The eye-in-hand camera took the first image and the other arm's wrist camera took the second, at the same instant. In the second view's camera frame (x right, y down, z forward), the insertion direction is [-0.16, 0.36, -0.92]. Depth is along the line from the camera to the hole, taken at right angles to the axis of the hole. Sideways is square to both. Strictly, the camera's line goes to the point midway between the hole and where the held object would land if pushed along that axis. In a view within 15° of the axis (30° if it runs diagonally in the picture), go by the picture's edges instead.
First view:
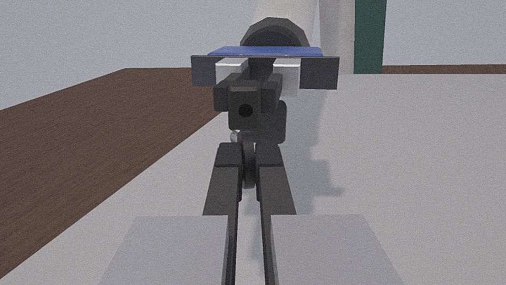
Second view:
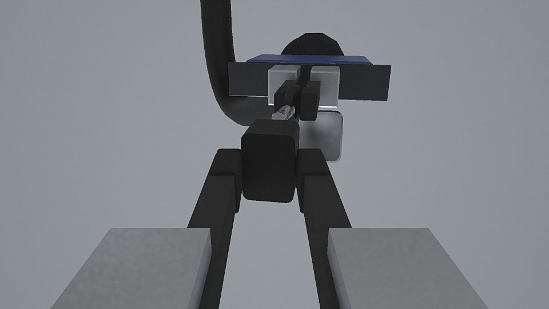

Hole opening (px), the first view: [245, 110]
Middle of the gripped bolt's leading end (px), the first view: [236, 136]
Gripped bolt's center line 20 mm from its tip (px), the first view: [244, 155]
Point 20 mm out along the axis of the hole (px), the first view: [245, 124]
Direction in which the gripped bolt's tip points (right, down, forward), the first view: [-0.17, -0.36, 0.92]
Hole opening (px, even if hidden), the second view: [277, 148]
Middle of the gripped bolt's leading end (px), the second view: [278, 119]
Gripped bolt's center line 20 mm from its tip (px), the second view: [290, 108]
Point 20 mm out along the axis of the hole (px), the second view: [284, 131]
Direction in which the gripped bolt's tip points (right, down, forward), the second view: [-0.32, 0.34, -0.88]
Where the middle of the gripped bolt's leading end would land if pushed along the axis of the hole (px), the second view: [267, 140]
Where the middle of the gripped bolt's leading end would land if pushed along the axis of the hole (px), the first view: [238, 116]
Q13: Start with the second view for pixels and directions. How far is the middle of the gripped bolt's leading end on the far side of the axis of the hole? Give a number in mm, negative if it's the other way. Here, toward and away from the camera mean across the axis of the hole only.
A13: -1.2
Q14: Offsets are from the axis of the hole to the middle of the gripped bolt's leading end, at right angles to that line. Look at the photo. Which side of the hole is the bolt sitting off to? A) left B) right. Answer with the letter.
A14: A
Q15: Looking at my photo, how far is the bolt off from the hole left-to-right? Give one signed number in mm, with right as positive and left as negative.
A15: -4.4 mm
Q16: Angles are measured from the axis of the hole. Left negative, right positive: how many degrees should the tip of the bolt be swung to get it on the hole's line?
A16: 9°
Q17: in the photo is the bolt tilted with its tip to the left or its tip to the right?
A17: left
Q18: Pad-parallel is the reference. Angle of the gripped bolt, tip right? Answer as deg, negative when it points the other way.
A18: -9
